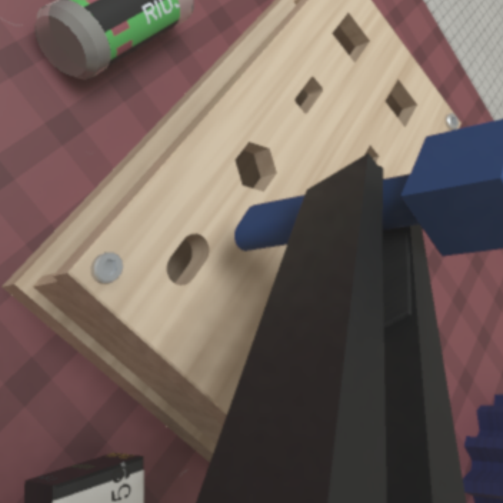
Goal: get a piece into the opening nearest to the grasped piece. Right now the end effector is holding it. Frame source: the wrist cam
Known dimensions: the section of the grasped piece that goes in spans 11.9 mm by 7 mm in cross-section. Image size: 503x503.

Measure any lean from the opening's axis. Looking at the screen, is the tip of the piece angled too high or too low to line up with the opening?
Too high
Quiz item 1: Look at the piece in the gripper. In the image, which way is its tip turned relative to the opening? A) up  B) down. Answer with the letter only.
A
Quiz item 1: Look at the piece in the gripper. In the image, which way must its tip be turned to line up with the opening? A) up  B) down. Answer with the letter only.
B
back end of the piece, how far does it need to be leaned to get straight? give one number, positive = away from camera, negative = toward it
-7°
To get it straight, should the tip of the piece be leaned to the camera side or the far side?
Lean it 7° to the far side.
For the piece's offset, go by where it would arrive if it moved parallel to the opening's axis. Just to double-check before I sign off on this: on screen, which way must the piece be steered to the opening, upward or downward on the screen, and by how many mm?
Downward, 4 mm
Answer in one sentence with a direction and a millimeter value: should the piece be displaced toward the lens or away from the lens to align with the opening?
It should be displaced 8 mm toward the lens.
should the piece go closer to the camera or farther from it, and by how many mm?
closer to the camera, 8 mm
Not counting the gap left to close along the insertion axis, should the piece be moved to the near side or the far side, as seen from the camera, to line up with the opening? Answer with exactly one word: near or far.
near
